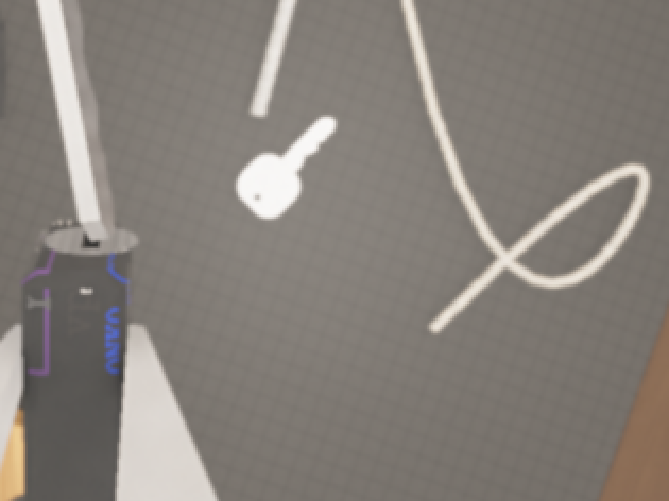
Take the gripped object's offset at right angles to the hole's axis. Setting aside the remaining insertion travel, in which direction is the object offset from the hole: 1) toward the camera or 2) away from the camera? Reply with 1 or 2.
1

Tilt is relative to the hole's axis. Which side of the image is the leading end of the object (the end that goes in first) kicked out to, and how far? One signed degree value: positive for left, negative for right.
-10°

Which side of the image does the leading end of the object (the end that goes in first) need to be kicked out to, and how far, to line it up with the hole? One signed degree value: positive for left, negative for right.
10°

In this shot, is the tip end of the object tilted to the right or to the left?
It's tilted to the right.

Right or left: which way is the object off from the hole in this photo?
It's off to the right.
